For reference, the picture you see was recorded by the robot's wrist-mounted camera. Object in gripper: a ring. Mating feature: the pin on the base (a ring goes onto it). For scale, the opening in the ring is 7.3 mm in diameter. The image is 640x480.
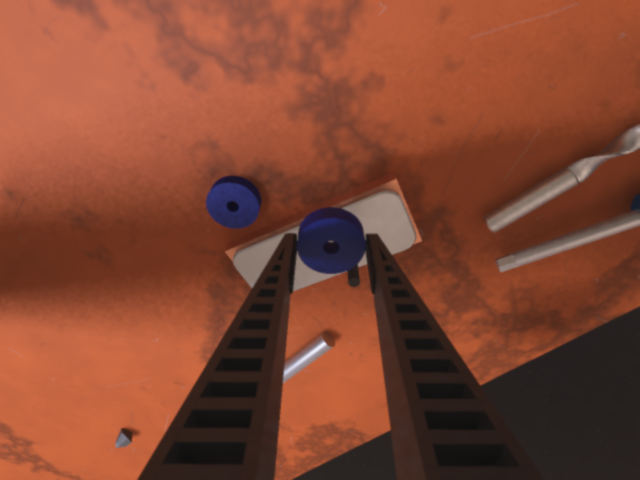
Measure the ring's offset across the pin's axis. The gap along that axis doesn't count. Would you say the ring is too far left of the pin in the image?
Yes

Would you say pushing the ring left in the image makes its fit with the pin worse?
Yes

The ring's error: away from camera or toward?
Toward the camera.

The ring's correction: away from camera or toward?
Away from the camera.
